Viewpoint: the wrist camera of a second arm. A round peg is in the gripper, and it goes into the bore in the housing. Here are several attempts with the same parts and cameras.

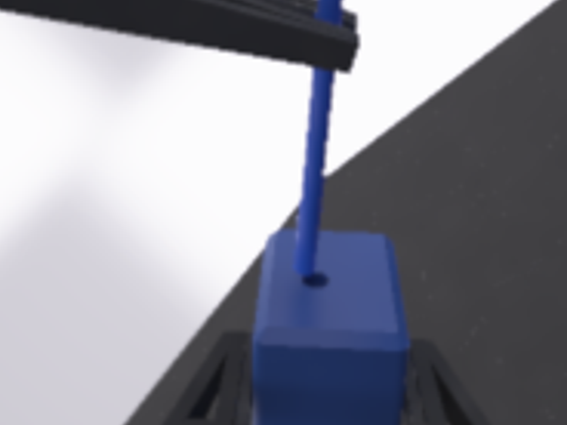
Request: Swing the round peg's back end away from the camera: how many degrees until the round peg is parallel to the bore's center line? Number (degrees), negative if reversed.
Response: 8
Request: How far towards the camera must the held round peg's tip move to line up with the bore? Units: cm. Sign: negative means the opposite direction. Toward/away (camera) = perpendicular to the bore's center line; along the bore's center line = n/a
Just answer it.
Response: 0.01
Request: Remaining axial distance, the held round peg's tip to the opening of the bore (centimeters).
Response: 0.23 cm

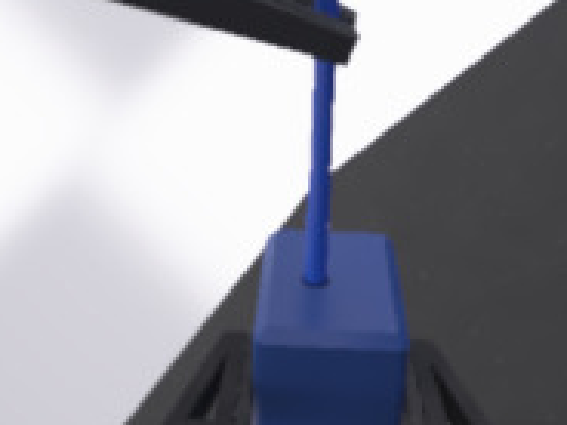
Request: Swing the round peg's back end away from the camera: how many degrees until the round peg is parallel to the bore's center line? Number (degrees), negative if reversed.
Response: 0
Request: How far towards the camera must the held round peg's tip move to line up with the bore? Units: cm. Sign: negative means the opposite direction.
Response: 0.00
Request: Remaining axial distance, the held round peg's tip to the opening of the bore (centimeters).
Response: 0.03 cm

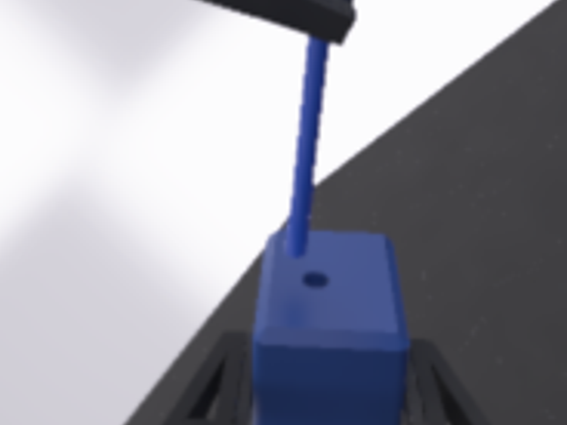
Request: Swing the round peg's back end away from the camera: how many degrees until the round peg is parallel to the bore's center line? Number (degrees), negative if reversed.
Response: 5
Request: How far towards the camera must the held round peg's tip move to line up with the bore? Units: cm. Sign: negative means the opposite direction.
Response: 0.02
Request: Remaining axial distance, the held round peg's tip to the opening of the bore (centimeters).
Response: 0.60 cm
